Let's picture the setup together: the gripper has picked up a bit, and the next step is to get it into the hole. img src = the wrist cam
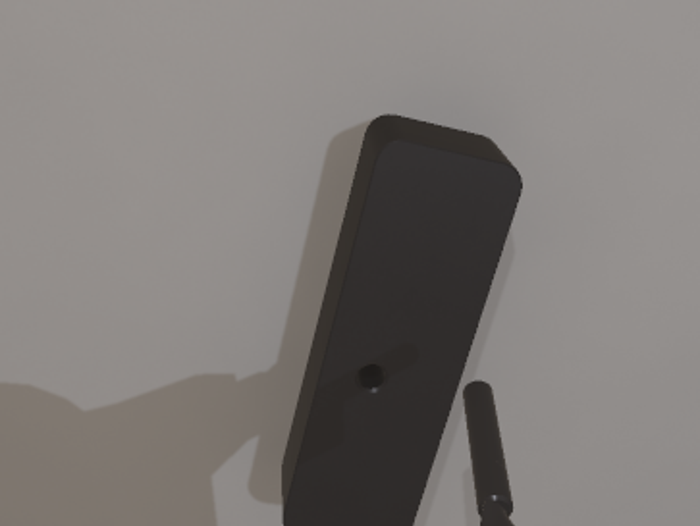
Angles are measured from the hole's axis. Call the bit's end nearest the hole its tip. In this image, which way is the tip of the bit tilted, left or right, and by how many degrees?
Right, 7 degrees
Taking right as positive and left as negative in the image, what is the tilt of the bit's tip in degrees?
7°
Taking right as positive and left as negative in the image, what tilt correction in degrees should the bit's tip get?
-7°
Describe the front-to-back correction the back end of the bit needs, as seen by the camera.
Leaning toward the camera
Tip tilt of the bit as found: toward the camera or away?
As found, the tip is tilted 2° toward the camera.
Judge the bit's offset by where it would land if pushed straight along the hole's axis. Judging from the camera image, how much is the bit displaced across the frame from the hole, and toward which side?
18.0 mm toward the right
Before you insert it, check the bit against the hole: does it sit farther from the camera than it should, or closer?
Closer
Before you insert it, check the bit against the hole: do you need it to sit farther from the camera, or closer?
Farther
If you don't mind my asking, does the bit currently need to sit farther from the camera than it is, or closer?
farther
